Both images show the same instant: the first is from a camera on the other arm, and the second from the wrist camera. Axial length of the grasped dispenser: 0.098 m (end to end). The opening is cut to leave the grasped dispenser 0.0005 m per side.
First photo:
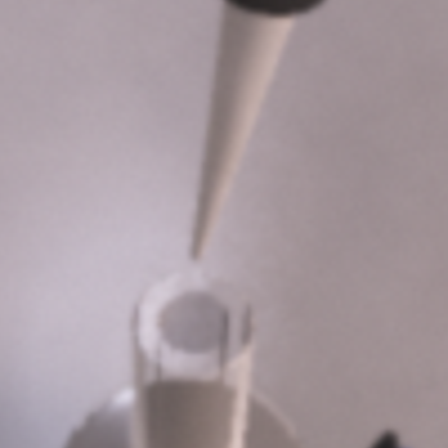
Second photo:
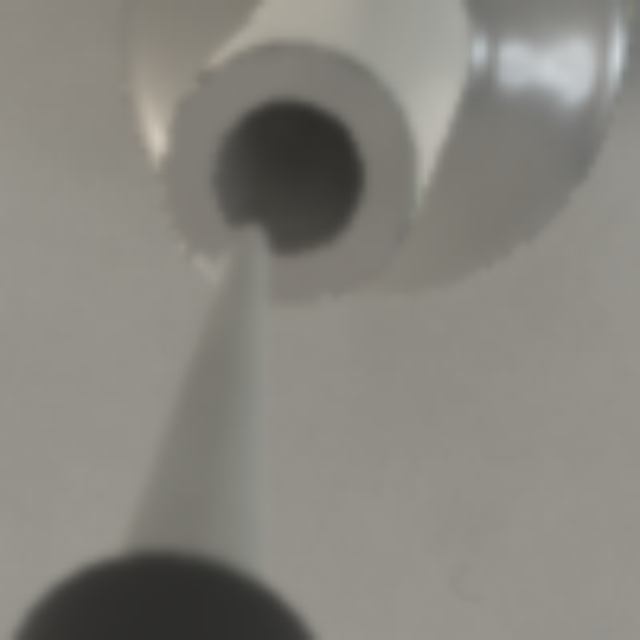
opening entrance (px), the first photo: (193, 322)
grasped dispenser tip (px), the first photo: (196, 255)
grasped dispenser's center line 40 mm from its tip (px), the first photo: (249, 44)
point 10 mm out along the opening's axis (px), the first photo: (195, 286)
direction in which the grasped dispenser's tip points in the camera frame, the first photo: [-0.13, 0.53, 0.84]
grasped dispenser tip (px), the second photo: (250, 239)
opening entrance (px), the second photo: (288, 178)
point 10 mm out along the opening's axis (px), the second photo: (268, 210)
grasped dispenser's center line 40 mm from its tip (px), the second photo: (190, 566)
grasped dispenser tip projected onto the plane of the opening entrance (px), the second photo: (288, 177)
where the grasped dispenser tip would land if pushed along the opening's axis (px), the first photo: (193, 322)
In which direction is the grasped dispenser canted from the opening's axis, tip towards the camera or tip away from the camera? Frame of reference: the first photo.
towards
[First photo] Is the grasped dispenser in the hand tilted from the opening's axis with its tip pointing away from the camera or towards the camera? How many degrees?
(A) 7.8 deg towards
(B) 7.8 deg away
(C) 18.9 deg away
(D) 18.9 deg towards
A
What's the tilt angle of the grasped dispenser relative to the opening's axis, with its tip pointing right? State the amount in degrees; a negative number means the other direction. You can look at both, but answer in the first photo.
-6.7
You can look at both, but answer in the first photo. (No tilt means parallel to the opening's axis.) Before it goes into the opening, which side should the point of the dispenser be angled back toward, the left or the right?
It should be angled back toward the right.
